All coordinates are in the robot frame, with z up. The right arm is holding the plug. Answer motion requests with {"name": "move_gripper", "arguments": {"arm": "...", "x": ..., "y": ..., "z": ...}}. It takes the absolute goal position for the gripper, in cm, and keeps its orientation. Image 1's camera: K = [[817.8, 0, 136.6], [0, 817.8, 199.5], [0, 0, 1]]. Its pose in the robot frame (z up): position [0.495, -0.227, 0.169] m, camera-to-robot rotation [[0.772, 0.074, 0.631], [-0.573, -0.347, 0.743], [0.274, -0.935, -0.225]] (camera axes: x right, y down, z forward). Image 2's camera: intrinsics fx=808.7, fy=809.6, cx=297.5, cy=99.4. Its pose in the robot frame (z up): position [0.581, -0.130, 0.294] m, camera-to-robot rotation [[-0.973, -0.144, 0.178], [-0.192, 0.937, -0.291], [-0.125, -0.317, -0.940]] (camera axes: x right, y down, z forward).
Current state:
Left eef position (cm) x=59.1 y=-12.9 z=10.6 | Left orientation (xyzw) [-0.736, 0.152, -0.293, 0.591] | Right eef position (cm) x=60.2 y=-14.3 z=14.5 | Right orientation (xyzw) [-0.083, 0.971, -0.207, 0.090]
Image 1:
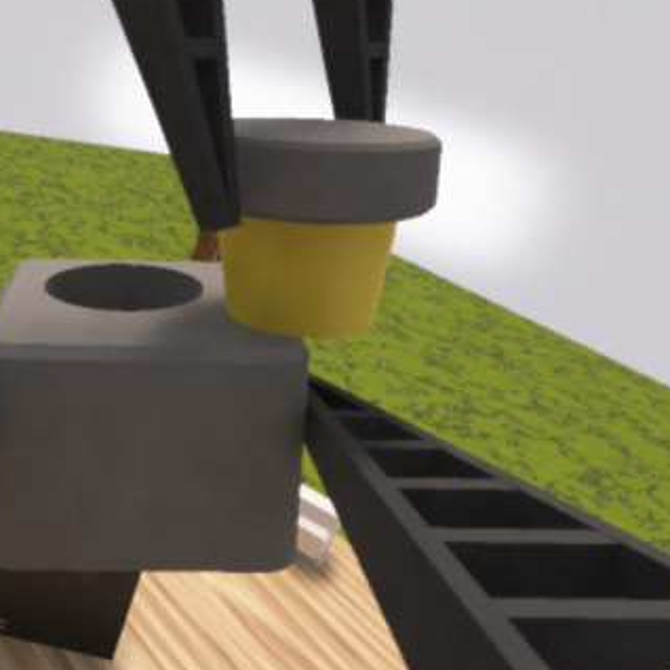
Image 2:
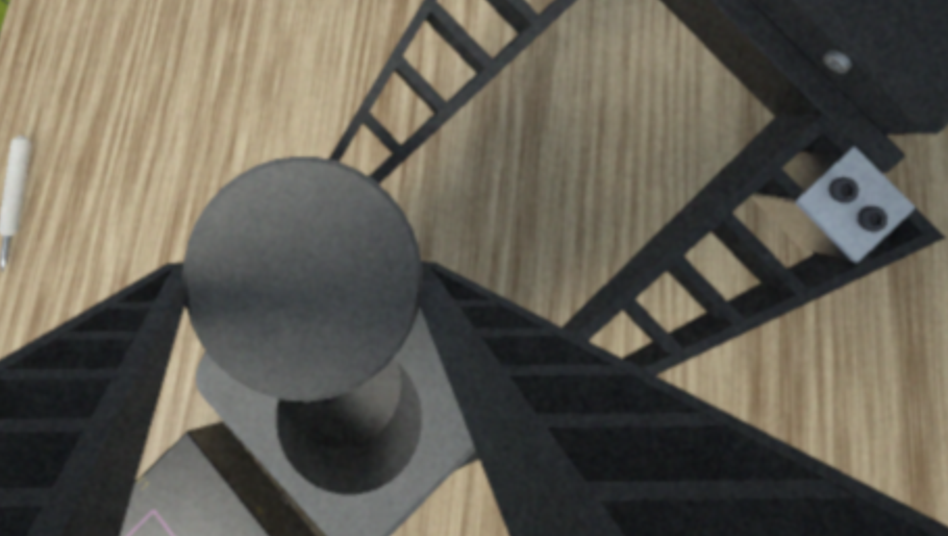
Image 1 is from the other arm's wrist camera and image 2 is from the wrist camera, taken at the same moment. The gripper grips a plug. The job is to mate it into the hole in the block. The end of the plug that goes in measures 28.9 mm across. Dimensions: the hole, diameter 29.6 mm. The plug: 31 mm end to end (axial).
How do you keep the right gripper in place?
{"name": "move_gripper", "arguments": {"arm": "right", "x": 60.2, "y": -14.3, "z": 14.5}}

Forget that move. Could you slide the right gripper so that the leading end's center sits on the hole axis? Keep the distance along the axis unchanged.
{"name": "move_gripper", "arguments": {"arm": "right", "x": 58.7, "y": -11.5, "z": 13.7}}
